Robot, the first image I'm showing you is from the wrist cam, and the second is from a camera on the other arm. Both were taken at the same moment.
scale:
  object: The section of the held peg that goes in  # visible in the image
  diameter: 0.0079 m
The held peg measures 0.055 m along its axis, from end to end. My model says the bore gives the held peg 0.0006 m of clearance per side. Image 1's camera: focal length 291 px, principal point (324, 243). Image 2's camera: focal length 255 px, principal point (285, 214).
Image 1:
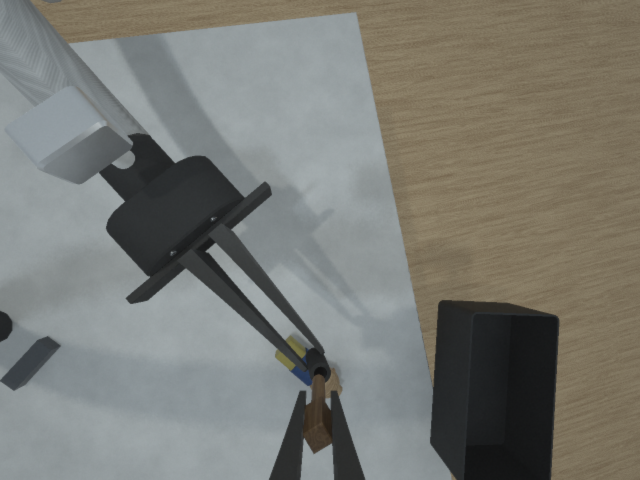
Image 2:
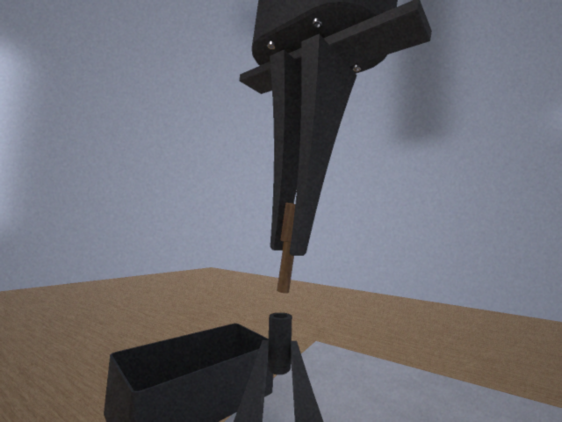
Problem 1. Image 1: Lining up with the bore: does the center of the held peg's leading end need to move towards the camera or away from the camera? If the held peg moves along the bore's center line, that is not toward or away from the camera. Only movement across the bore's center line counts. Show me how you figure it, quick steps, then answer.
Image 1: tip at (318, 380), bore at (320, 373)
Image 2: tip at (282, 291), bore at (280, 315)
Let g be the gap along the axis, d the offset away from image 1's camera, and s the offset to the right in image 1
s ≈ -2.6 mm
In image 1 it looks 3.6 mm out along the axis: 0.41 g + 0.91 d + 0.01 s = 3.6
In image 2 it looks 14.5 mm out along the axis: 0.96 g + 0.27 d + 0.12 s = 14.5
Solving: g = 16.4 mm, d = -3.4 mm
=> away
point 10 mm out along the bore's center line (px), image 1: (322, 379)
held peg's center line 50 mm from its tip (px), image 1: (318, 431)
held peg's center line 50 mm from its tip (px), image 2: (294, 212)
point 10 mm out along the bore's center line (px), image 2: (281, 299)
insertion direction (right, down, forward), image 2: [-0.03, 1.00, -0.08]
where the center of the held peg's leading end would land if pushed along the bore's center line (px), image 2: (282, 317)
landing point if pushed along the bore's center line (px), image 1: (315, 370)
